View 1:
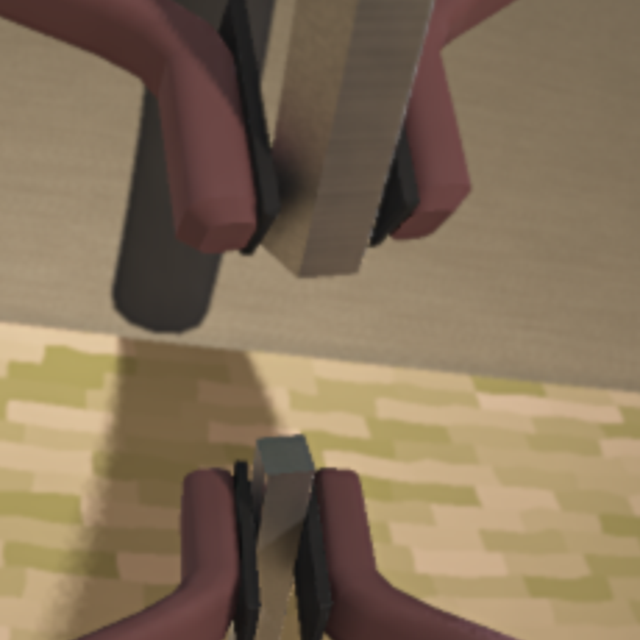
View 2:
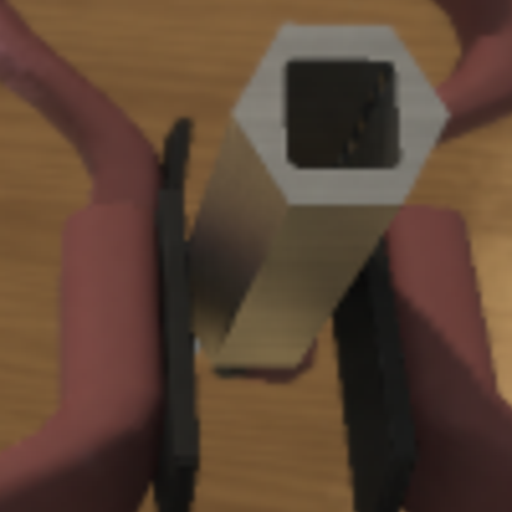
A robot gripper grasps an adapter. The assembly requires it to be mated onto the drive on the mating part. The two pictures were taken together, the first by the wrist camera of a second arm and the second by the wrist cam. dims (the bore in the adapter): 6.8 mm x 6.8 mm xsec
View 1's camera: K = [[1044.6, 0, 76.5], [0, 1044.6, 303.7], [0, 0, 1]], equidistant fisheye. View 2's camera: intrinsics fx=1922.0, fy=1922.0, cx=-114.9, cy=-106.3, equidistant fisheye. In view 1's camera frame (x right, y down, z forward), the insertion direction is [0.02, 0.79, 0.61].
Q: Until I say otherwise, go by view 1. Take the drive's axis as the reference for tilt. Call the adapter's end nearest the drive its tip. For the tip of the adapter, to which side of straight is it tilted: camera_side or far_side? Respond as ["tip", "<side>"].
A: ["tip", "far_side"]
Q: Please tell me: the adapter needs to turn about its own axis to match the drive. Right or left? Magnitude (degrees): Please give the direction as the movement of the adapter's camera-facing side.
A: 1° left
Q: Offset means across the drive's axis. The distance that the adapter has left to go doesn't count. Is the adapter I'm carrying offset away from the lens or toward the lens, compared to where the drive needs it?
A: It's offset away from the lens.
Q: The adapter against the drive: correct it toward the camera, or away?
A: toward the camera
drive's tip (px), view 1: (285, 453)
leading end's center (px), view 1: (314, 238)
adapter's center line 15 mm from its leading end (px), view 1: (338, 132)
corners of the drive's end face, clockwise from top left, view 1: (255, 438), (304, 433), (316, 470), (266, 475)
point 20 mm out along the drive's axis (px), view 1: (304, 328)
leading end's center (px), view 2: (252, 295)
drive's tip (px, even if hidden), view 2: (213, 290)
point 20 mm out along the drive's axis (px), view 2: (240, 279)
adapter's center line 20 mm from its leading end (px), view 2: (293, 214)
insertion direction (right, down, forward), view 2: [0.06, 0.25, 0.97]
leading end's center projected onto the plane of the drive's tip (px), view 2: (209, 309)
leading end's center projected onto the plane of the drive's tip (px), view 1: (285, 443)
